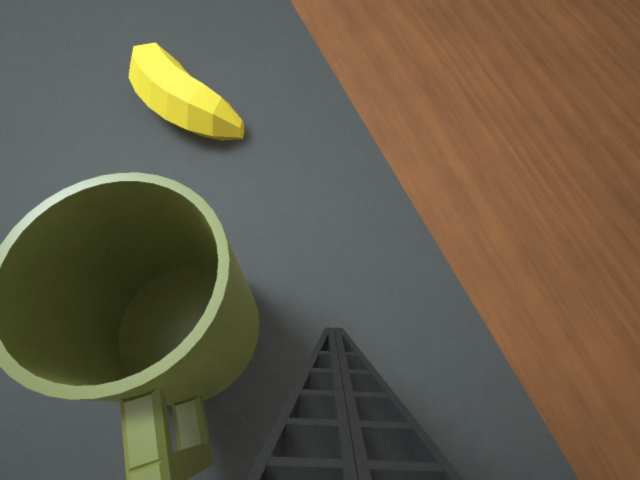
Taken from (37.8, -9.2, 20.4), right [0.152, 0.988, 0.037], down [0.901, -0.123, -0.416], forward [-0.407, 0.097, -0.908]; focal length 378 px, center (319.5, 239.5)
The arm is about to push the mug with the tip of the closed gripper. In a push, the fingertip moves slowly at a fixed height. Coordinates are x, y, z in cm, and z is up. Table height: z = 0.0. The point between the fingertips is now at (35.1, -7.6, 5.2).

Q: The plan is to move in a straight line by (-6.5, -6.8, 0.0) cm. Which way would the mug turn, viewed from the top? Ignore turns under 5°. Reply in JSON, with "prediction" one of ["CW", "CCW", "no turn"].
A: {"prediction": "CCW"}
